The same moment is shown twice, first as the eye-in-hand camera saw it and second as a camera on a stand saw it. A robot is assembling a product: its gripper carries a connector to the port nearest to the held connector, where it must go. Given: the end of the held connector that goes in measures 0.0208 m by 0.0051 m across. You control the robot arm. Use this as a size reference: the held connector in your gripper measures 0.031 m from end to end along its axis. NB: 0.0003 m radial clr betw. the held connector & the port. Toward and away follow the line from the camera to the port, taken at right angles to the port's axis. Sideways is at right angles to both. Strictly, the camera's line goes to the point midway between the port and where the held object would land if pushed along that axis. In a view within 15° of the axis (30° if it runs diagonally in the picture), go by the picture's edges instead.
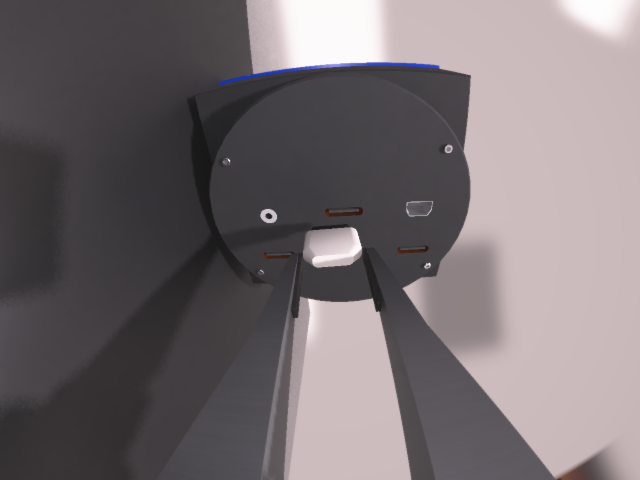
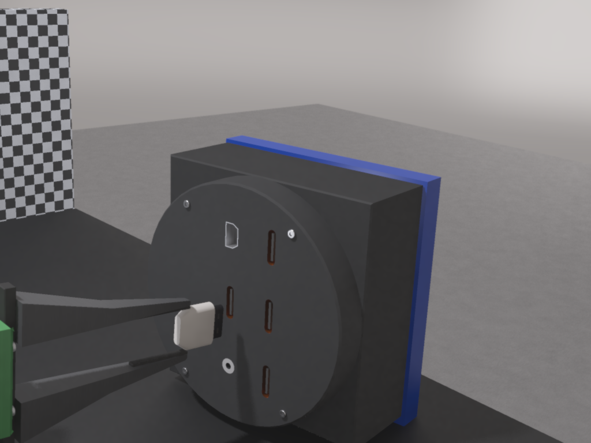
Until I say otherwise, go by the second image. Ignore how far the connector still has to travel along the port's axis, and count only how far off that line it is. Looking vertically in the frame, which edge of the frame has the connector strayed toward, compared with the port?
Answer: The bottom edge

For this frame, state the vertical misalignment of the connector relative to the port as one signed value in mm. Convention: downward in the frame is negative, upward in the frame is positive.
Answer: -8 mm

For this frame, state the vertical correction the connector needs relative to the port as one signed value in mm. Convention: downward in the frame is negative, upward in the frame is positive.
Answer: +8 mm

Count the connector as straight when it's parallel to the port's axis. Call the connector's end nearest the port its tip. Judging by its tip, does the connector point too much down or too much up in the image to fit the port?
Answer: down

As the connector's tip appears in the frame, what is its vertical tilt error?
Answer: Tip tilted down

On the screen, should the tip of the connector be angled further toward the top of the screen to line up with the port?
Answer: Yes

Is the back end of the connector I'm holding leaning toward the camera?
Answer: No.

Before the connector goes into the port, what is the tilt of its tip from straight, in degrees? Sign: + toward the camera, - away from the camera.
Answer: +7.5°
